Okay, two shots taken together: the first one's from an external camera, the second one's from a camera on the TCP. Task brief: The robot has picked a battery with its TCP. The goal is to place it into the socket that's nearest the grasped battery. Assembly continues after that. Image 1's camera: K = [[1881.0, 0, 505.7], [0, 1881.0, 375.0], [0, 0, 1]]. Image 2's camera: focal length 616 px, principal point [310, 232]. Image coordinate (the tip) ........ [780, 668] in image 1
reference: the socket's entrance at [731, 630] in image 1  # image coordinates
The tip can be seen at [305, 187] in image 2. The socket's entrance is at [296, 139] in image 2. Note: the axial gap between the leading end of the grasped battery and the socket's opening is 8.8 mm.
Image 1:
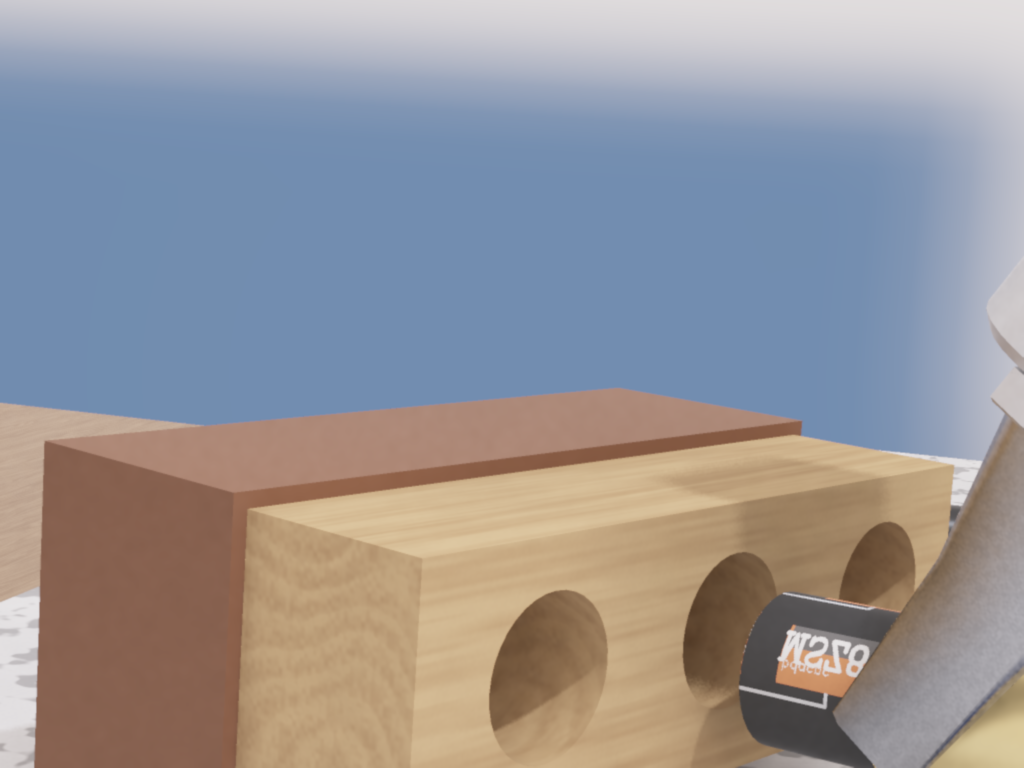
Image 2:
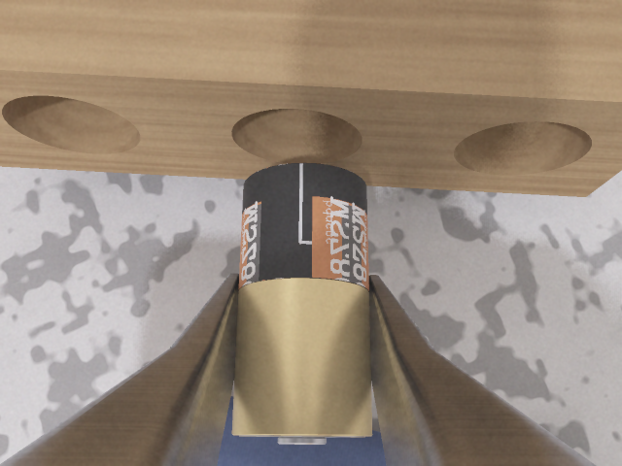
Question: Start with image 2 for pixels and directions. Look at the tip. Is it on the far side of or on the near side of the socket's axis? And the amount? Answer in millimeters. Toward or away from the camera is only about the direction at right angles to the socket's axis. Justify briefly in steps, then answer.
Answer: Image 2: tip at [305, 187], socket at [296, 139]
Image 1: tip at [780, 668], socket at [731, 630]
Let g be the gap along the axis, d the offset away from image 2's camera, and s the offset to the right in image 2
s ≈ 2.3 mm
In image 2 it looks 10.0 mm out along the axis: 0.91 g + 0.42 d = 10.0
In image 1 it looks 3.8 mm across the axis (down is positive): 0.96 d - 0.28 s = 3.8
Solving: g = 8.9 mm, d = 4.6 mm
Answer: 4.6 mm to the far side
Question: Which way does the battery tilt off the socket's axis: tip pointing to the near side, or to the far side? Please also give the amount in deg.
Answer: 3° to the far side
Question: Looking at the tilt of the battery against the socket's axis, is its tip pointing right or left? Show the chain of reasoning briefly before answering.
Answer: Tip at [305, 187]
50 mm back along its center line: [302, 436]
If it were straight, that would be at [290, 436]
The difference has a component of 11.1 px right
At about 5.35 px/mm, that's 11.1 / 5.35 = 2.1 mm
Its back end leans asin(2.1 / 50) = 2° that way, so its tip points left
Answer: left
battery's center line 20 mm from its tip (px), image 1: [887, 691]
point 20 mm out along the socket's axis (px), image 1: [832, 658]
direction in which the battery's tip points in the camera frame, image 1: [-0.76, -0.09, 0.64]
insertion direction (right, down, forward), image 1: [-0.73, -0.13, 0.67]
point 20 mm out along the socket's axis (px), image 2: [291, 231]
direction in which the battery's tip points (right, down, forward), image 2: [0.01, -0.95, 0.32]
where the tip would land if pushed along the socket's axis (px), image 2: [307, 149]
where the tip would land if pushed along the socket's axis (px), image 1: [737, 655]
